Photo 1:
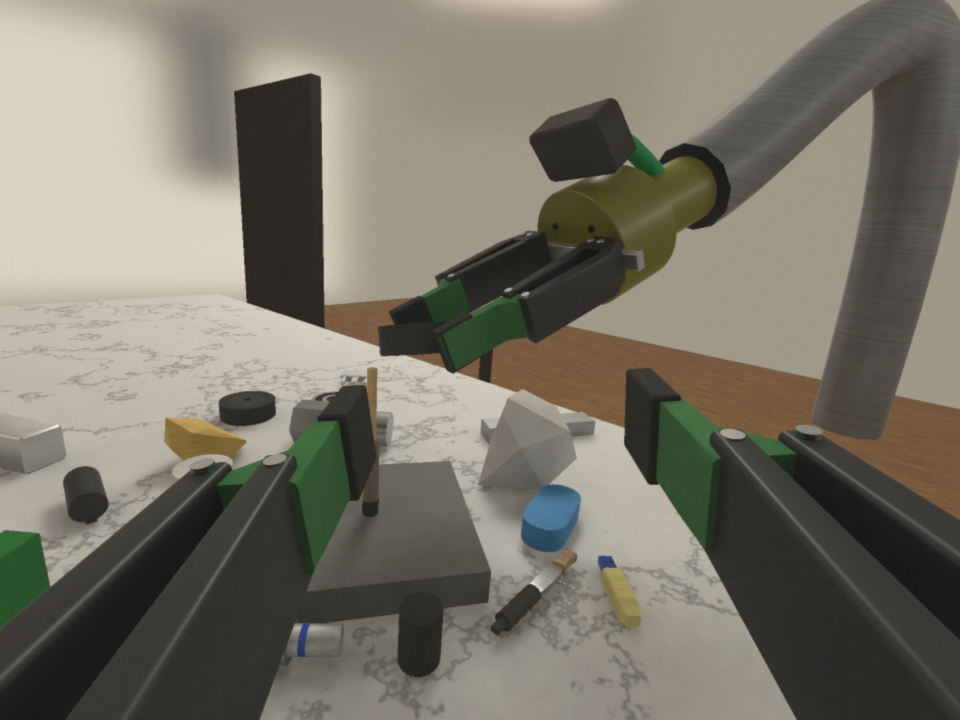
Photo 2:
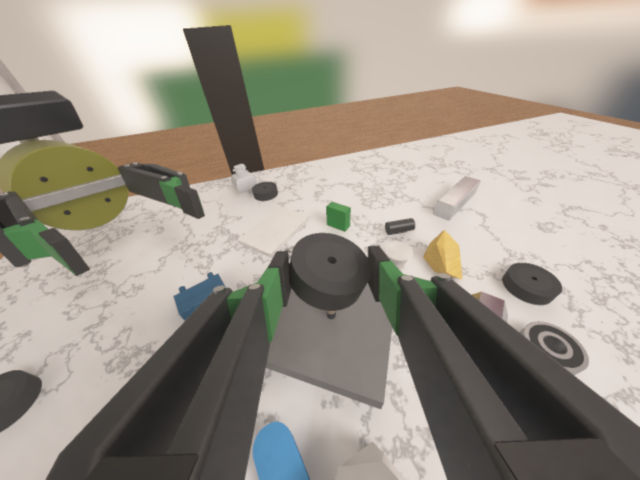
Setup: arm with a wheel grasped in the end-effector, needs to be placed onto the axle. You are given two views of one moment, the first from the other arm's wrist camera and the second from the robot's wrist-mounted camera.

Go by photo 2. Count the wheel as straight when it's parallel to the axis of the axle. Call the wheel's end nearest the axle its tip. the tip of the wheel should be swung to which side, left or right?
right
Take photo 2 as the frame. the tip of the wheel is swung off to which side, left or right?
left
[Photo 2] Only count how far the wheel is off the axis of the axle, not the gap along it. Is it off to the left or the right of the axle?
left
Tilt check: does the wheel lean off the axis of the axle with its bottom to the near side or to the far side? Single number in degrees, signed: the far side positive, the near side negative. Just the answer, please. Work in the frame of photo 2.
+1
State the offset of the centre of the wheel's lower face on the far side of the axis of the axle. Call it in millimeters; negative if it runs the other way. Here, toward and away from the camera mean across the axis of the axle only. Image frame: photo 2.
-29.7
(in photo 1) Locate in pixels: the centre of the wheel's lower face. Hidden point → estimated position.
[422, 353]
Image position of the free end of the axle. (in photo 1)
[372, 368]
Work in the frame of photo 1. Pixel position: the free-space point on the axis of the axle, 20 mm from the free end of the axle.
[372, 333]
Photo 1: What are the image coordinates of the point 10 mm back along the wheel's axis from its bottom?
[421, 336]
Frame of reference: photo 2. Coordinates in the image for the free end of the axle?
[328, 252]
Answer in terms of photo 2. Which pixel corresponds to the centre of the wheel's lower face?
[325, 277]
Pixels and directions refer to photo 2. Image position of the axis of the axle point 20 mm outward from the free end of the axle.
[327, 232]
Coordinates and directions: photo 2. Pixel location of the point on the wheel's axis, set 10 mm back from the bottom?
[329, 267]
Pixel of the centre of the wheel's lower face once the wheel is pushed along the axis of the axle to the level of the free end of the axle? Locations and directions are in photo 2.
[326, 283]
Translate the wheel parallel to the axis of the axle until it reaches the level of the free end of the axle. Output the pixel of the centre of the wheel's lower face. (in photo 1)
[422, 364]
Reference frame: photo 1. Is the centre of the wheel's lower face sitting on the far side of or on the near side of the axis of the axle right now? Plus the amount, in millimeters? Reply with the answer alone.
9.8 mm to the far side
